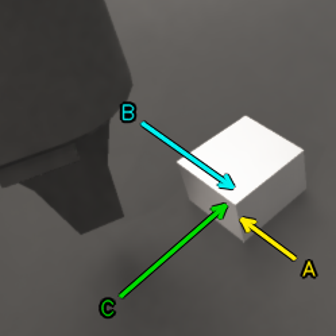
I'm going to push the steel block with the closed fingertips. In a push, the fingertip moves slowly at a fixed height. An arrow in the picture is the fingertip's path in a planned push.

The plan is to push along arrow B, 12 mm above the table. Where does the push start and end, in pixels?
From (143, 123) to (231, 186)

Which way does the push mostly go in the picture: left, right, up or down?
right

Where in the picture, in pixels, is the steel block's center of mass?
(244, 175)

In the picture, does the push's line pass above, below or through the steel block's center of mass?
Below it

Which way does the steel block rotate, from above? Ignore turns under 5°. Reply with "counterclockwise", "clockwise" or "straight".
counterclockwise
